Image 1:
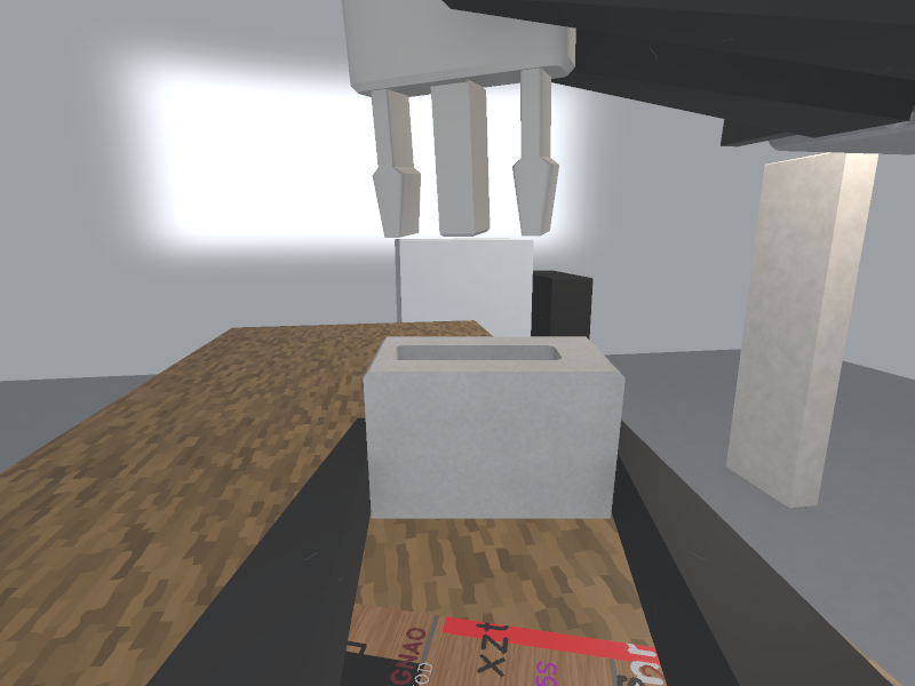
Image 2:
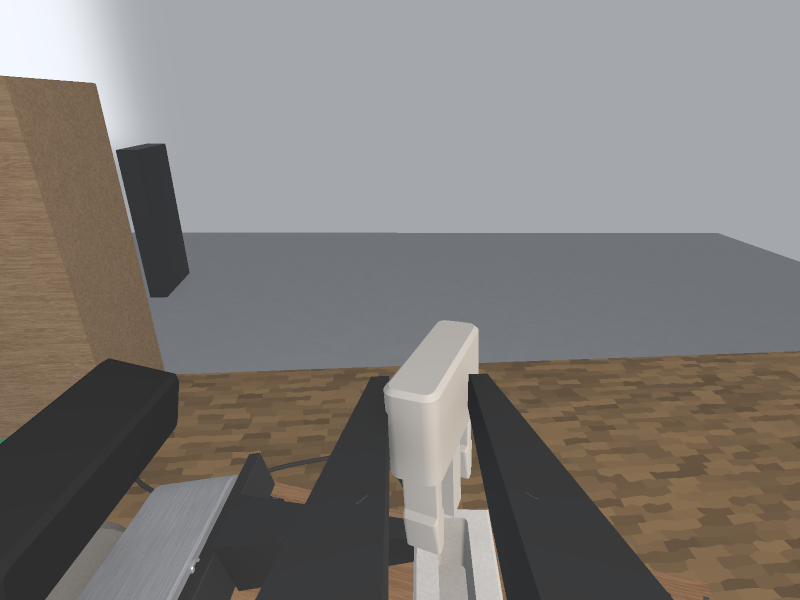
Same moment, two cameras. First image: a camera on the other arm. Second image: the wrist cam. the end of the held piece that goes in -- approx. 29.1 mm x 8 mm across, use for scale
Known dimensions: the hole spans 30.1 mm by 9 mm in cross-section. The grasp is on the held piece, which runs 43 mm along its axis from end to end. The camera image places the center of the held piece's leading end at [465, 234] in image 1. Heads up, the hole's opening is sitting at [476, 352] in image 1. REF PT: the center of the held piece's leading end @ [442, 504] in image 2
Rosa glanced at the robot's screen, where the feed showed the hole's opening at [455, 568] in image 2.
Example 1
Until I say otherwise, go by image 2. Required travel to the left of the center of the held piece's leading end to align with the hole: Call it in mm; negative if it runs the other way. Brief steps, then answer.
Leading end at [442, 504], hole at [455, 568]
Gap along the axis ≈ 21.3 mm
Pushed straight in, it lands at [441, 560]
Its miss has a component of 14.3 px to the left
Scale that way ≈ 3.78 px/mm
Offset = 14.3 / 3.78 = 3.8 mm
Final answer: -3.8

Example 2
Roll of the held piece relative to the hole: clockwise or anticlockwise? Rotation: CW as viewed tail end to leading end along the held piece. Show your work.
Across its leading end, its midline runs from [426, 499] to [457, 509]
Matched to the hole, that would run from [425, 504] to [458, 504]
So it's rolled about 21° clockwise
Final answer: Clockwise

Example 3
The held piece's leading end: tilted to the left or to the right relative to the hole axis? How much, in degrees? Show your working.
Leading end at [442, 504]
30 mm back along its center line: [438, 403]
If it were straight, that would be at [443, 407]
The difference has a component of 4.9 px to the left
At about 4.56 px/mm, that's 4.9 / 4.56 = 1.1 mm
Its tail end leans asin(1.1 / 30) = 2° that way, so its leading end points to the right
Final answer: Right, 2 deg

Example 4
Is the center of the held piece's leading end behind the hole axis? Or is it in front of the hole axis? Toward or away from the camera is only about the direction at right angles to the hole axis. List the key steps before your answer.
Image 2: leading end at [442, 504], hole at [455, 568]
Image 1: leading end at [465, 234], hole at [476, 352]
Let g be the gap along the axis, d the offset away from image 2's camera, and s the offset to the right in image 2
s ≈ -3.8 mm
In image 2 it looks 13.0 mm out along the axis: 0.54 g + 0.84 d + 0.02 s = 13.0
In image 1 it looks 19.2 mm out along the axis: 0.95 g + 0.01 d + 0.3 s = 19.2
Solving: g = 21.4 mm, d = 1.8 mm
Final answer: Behind

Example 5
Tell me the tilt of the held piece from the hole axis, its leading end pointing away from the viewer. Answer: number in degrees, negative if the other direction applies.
-3

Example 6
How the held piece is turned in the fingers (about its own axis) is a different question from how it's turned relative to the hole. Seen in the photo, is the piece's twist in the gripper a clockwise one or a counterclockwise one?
It's a clockwise twist.

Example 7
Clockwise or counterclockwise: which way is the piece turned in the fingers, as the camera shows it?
clockwise
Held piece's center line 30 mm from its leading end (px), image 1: [456, 21]
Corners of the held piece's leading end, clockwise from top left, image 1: [383, 237], [405, 232], [550, 230], [540, 236]
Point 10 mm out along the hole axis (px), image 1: [476, 298]
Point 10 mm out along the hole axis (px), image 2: [456, 542]
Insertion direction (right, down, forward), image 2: [0.03, 0.91, 0.42]
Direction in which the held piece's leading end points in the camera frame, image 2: [0.06, 0.93, 0.37]
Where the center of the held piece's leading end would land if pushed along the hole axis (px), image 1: [465, 358]
